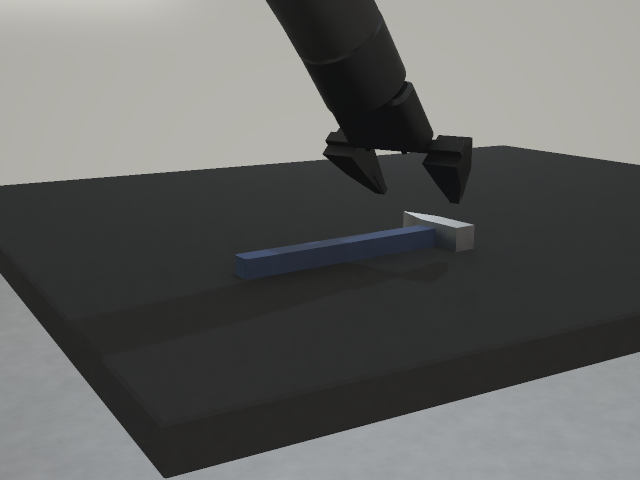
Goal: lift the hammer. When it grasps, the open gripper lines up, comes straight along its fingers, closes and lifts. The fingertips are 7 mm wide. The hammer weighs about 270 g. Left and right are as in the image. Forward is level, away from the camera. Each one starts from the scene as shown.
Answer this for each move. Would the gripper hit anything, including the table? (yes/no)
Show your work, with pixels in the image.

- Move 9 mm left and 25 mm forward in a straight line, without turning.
Path of the gripper's tip: (418, 196) to (404, 190)
Height above the table: 51 mm to 51 mm
Nothing is in the way.
Answer: no

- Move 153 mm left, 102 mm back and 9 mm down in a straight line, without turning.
Path of the gripper's tip: (418, 196) to (222, 232)
Height above the table: 51 mm to 42 mm
Nothing is in the way.
Answer: no
